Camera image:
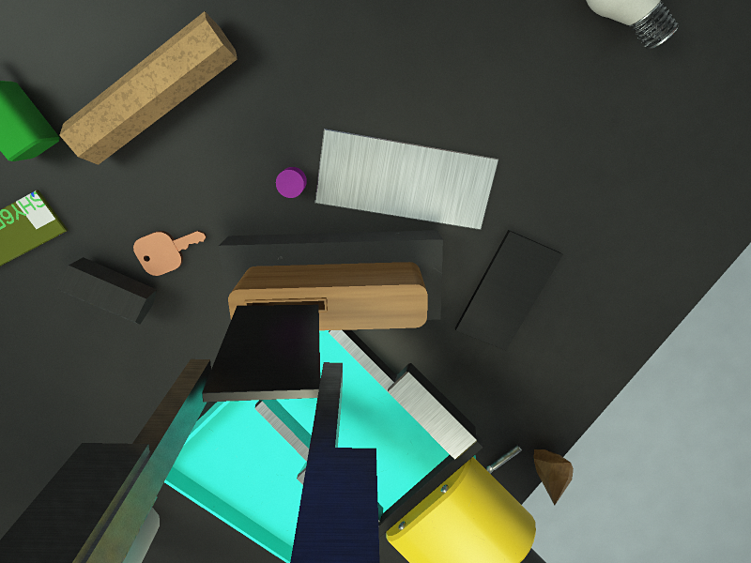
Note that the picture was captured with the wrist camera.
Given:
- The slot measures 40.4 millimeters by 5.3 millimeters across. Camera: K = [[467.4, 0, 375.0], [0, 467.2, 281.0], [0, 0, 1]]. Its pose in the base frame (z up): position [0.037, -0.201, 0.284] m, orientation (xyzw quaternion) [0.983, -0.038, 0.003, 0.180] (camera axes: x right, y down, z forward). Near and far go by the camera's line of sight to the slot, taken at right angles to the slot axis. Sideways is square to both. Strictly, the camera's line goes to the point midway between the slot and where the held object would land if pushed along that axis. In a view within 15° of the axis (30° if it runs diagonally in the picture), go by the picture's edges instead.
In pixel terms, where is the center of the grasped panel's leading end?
(278, 308)

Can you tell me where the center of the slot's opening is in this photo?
(285, 306)

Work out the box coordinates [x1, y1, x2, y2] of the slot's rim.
[246, 300, 324, 312]

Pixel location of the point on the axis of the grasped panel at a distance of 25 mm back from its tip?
(274, 330)

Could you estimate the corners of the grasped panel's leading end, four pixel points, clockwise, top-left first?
(237, 305), (318, 304), (318, 311), (237, 312)

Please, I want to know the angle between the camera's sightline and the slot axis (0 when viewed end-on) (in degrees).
26

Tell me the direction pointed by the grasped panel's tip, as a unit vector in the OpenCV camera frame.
[-0.12, -0.34, 0.93]

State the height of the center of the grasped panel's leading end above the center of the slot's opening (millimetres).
16.4

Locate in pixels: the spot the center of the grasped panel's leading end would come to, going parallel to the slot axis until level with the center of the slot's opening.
(284, 295)

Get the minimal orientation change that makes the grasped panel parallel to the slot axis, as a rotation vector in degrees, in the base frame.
[0, -6, 0]

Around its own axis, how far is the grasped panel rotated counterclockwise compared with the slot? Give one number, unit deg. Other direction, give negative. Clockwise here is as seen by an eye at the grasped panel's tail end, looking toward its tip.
-4

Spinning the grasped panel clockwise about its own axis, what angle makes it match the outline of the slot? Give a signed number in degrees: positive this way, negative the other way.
-4

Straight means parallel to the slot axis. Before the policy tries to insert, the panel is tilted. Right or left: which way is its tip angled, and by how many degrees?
Left, 5 degrees

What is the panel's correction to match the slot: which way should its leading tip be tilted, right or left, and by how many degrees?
Right, 5 degrees

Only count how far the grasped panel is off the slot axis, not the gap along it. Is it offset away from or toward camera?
Toward

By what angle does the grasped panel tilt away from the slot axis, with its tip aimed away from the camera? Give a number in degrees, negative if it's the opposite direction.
3

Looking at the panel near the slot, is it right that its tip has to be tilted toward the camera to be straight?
Yes

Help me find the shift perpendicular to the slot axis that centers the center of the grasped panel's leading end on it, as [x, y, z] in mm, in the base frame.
[0.1, -6.3, 0.0]
